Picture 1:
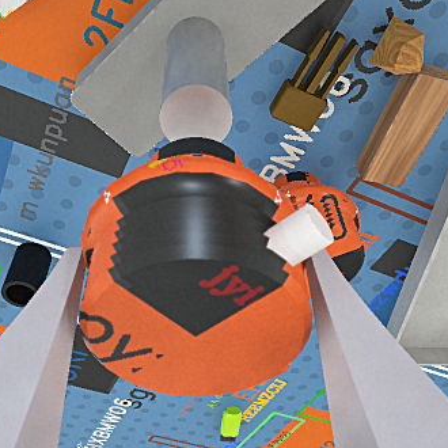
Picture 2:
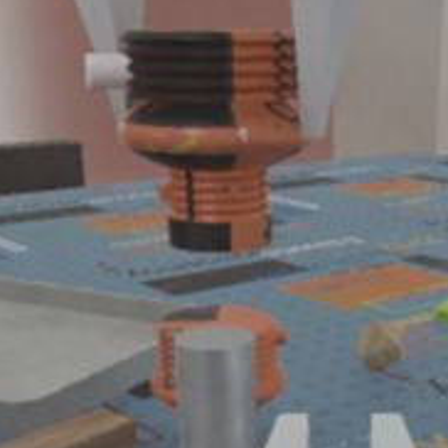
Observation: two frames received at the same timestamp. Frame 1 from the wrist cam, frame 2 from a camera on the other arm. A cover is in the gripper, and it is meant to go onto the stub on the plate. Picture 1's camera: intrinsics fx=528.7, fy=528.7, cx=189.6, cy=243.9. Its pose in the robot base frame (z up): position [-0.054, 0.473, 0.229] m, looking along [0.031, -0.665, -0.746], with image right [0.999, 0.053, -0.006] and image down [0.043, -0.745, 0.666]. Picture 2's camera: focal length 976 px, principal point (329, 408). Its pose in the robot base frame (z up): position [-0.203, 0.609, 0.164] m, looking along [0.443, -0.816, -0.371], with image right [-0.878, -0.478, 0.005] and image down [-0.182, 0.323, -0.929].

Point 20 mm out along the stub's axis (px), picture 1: (196, 153)
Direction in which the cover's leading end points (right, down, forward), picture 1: [0.01, -0.67, 0.75]
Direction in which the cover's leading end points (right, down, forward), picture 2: [-0.01, 0.93, 0.37]
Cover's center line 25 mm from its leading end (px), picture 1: (195, 240)
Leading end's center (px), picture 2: (220, 242)
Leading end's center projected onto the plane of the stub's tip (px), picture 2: (223, 333)
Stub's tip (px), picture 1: (195, 119)
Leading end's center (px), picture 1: (195, 181)
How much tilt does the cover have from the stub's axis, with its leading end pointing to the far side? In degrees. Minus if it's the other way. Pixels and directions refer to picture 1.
0
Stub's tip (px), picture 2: (214, 337)
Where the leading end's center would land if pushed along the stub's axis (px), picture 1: (195, 133)
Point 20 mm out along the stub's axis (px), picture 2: (211, 268)
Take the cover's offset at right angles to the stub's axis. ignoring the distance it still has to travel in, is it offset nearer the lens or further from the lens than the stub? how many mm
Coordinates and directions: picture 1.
further from the lens, 5 mm
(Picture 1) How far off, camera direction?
5 mm too far from the camera.
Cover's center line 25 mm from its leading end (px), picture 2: (217, 149)
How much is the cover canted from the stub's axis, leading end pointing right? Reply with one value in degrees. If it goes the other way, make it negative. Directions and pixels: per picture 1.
0
